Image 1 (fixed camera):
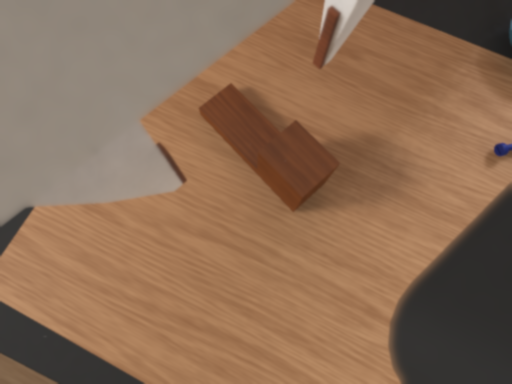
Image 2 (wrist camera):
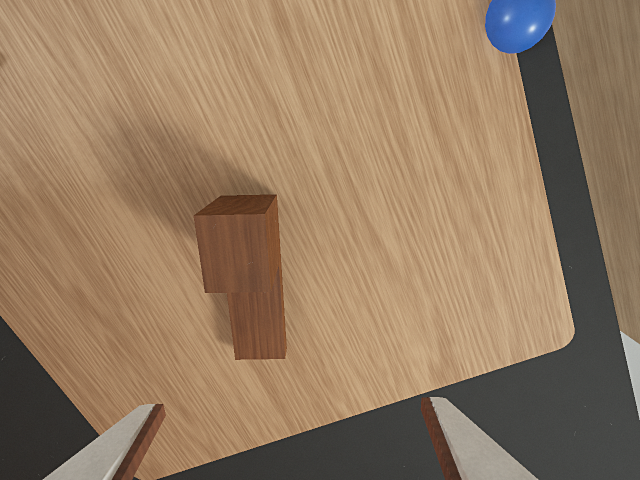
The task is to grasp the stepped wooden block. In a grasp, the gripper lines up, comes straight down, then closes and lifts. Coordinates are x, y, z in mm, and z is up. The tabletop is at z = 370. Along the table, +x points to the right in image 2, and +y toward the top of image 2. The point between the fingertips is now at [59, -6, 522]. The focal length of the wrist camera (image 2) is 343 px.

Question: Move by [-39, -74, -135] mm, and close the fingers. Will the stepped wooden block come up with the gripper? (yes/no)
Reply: no

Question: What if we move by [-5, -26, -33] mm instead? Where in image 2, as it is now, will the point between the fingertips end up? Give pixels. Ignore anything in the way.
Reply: [287, 393]
